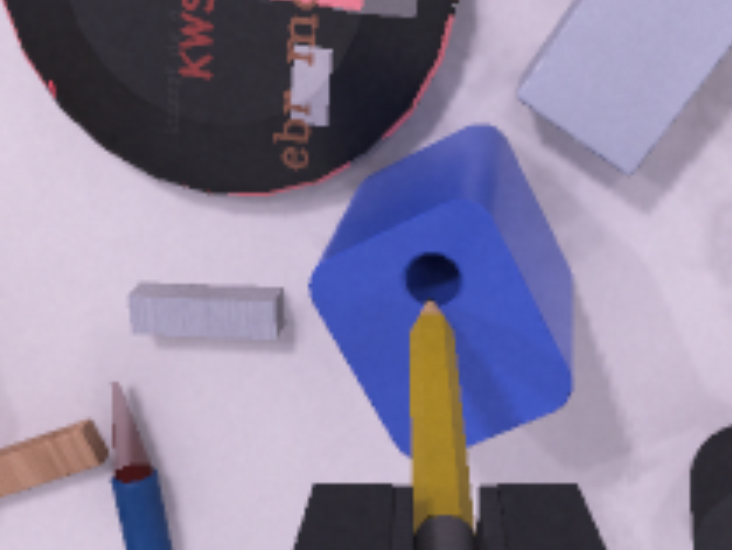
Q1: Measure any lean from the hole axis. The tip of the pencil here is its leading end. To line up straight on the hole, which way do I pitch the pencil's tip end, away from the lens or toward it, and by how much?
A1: Toward the lens, 4°
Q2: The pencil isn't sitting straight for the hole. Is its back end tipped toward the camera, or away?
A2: Toward
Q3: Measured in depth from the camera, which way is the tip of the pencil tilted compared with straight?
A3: Away from the camera
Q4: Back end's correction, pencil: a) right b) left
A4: b
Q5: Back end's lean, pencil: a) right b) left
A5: a
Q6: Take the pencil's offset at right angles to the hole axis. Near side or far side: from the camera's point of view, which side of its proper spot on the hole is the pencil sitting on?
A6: Far side
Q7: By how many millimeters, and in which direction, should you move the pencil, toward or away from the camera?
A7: 3 mm toward the camera
